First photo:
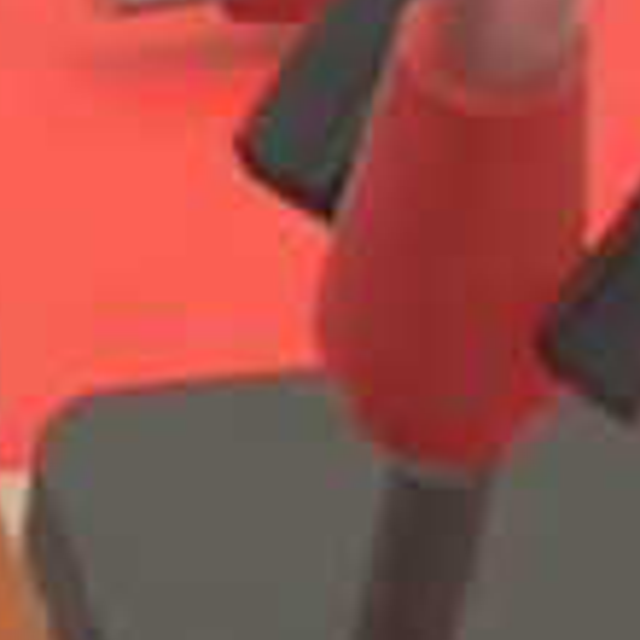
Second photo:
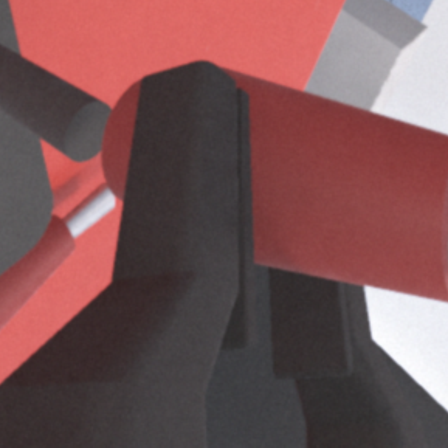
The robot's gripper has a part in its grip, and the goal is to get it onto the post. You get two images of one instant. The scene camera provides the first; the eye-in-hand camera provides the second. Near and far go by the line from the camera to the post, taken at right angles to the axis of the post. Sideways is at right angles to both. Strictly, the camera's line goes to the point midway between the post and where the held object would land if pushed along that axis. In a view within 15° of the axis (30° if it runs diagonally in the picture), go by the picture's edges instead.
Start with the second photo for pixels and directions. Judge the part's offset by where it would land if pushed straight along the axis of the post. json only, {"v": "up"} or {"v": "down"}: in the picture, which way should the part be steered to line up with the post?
{"v": "down"}

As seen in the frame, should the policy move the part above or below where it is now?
Below

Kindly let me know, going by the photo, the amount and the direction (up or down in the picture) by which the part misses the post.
Up, 3.4 mm

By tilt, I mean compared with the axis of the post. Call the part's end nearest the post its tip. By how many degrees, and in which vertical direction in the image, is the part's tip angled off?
10.7° down

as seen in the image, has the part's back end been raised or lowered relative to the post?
it's been raised.
